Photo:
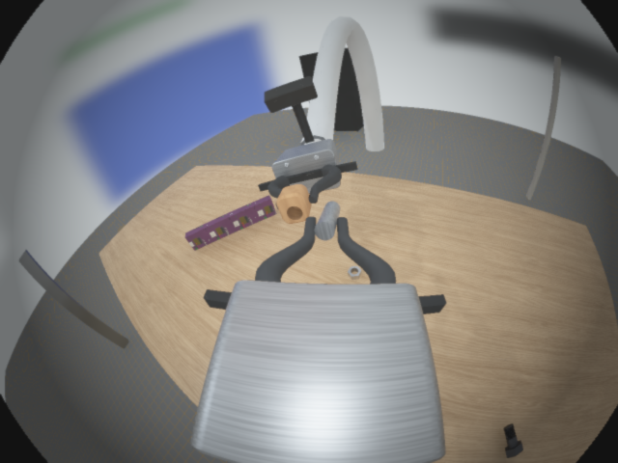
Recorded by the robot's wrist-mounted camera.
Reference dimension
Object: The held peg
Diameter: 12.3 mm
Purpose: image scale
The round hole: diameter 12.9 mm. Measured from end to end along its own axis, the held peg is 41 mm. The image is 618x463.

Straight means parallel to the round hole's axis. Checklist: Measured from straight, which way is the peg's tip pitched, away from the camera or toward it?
The tip is pitched 8.6° away from the camera.
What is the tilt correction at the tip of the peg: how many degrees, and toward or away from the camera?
8.6° toward the camera
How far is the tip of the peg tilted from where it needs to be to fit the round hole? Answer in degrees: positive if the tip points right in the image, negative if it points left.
+7.1°
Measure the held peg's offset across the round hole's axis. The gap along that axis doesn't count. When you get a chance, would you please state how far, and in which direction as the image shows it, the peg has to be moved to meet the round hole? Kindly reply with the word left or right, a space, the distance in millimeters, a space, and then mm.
left 28.1 mm
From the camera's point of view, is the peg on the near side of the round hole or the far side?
The near side.
